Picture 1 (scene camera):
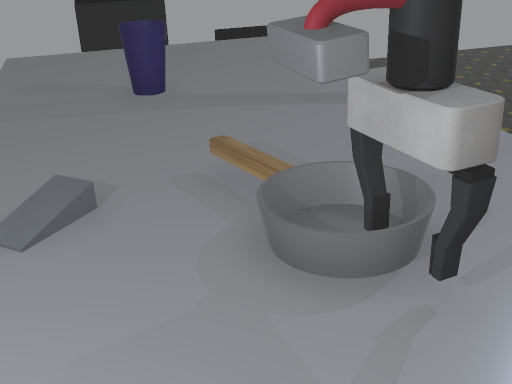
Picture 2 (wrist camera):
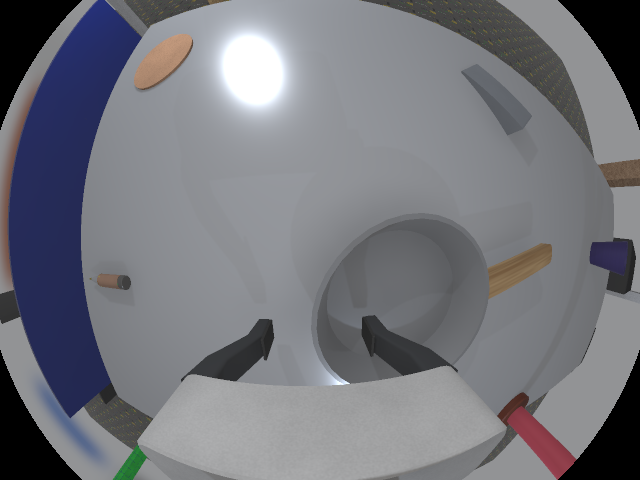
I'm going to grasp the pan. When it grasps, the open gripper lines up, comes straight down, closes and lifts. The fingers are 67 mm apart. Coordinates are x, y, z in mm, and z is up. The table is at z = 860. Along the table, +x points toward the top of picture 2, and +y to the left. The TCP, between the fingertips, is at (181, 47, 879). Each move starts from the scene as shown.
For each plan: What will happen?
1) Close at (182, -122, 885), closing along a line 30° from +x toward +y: A finger hits the pan on the way in.
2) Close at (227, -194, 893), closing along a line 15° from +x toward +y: It swings in the fingers, since they grip too far from its center of mass.
